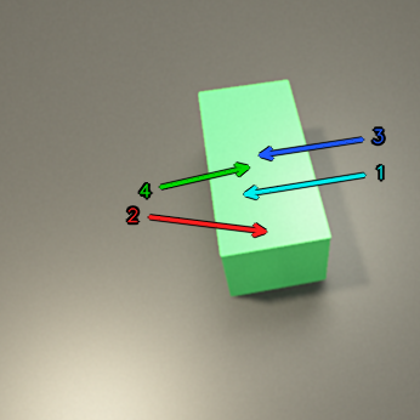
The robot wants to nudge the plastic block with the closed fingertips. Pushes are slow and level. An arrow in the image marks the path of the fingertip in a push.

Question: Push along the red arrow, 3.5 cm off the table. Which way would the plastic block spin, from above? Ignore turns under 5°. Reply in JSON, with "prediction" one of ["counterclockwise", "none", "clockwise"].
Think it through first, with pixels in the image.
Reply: The push goes from (150, 217) to (264, 231).
In the image, it goes mostly right.
The center of mass is at (260, 183). Projected to the push's height, it's at (259, 174).
The push's line passes below the center of mass.
Pushing right, below the center of mass, turns it counterclockwise.
Answer: {"prediction": "counterclockwise"}
